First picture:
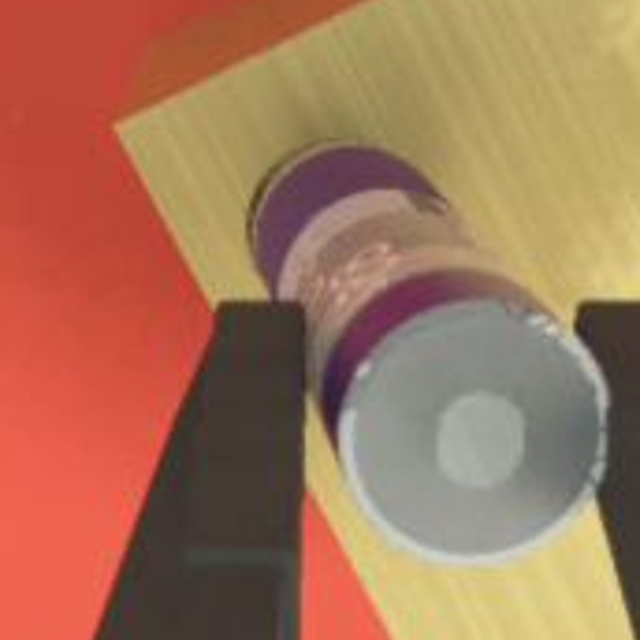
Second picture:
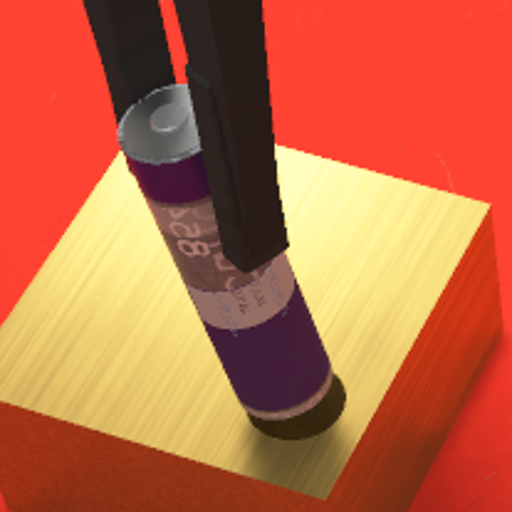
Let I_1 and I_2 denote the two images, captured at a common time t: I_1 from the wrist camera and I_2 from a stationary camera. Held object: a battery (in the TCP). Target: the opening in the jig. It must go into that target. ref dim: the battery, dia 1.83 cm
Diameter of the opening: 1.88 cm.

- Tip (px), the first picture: [348, 236]
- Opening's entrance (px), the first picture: [341, 230]
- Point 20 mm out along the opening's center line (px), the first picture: [343, 295]
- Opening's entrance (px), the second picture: [295, 400]
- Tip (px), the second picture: [285, 382]
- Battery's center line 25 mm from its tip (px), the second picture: [244, 289]
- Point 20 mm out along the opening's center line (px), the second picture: [280, 329]
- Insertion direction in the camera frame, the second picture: [0.01, 0.54, 0.84]
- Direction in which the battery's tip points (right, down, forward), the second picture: [0.16, 0.55, 0.82]
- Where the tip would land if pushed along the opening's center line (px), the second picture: [289, 401]
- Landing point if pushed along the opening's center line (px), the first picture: [348, 220]
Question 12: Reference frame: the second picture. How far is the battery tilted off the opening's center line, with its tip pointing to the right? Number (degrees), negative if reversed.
8
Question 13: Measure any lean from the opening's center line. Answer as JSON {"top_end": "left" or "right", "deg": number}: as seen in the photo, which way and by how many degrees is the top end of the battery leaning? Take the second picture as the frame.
{"top_end": "left", "deg": 8}
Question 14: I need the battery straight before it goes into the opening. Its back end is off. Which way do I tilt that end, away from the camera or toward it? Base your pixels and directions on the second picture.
Toward the camera.
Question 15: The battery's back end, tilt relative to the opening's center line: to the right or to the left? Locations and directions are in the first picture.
Right
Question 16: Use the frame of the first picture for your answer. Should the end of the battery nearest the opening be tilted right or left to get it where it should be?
right
